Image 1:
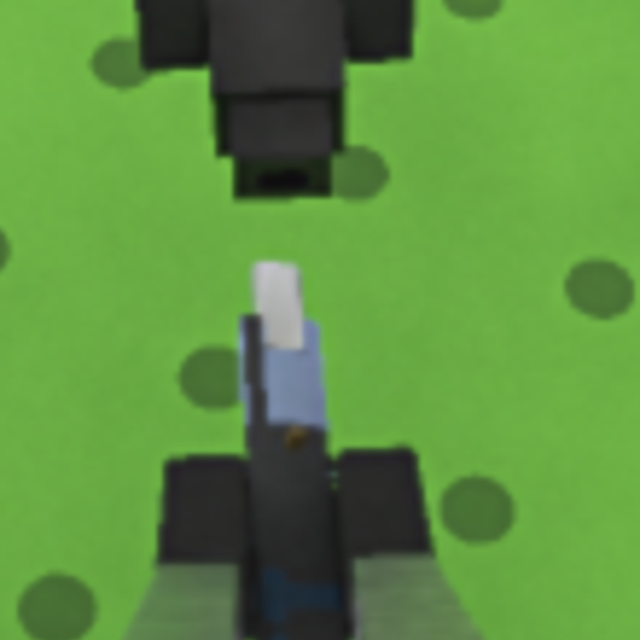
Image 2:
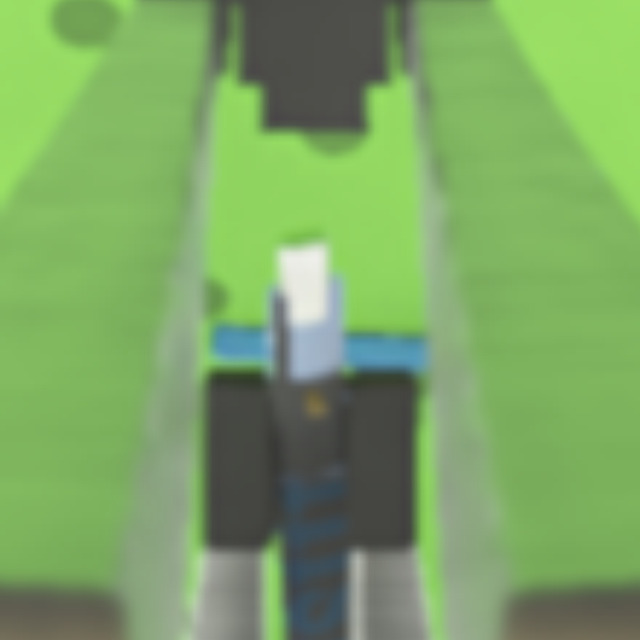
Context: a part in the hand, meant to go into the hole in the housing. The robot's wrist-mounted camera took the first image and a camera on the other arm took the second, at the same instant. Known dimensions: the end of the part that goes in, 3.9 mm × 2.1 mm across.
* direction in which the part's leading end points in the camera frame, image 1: [-0.07, -0.74, 0.67]
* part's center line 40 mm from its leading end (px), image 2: [316, 573]
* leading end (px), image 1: [275, 271]
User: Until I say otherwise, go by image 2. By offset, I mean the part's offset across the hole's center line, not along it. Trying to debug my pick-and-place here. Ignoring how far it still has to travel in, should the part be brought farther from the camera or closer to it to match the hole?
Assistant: Farther
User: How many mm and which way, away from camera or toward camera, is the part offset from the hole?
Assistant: 3 mm toward the camera.
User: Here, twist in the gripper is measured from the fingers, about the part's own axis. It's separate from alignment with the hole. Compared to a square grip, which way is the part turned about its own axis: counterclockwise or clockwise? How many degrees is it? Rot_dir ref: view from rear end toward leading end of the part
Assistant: Hard to tell from this view: probably between 34.0 deg clockwise and 7.0 deg counterclockwise. A closer look or another angle would help.
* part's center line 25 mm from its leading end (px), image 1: [297, 573]
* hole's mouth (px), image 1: [282, 179]
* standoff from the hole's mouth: 10 mm
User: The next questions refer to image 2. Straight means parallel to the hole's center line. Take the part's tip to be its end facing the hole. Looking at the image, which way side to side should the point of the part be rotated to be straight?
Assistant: Right
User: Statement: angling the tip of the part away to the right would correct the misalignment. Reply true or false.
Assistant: true
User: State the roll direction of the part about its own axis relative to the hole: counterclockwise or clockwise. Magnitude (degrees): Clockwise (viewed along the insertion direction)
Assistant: Can't tell exactly from this view: somewhere between 21.0 deg clockwise and 21.0 deg counterclockwise. A closer look or another angle would help.
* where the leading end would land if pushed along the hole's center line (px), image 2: [302, 135]
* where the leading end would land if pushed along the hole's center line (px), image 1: [270, 159]
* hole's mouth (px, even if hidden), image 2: [314, 113]
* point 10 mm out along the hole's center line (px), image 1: [287, 286]
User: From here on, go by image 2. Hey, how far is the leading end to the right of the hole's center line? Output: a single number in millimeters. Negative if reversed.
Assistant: -1
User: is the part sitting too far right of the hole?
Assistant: no
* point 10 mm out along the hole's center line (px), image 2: [314, 214]
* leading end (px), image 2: [302, 240]
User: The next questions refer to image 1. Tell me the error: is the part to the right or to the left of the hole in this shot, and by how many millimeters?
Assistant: To the left, 1 millimeter
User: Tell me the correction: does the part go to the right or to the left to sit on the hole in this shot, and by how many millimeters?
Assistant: To the right, 1 millimeter
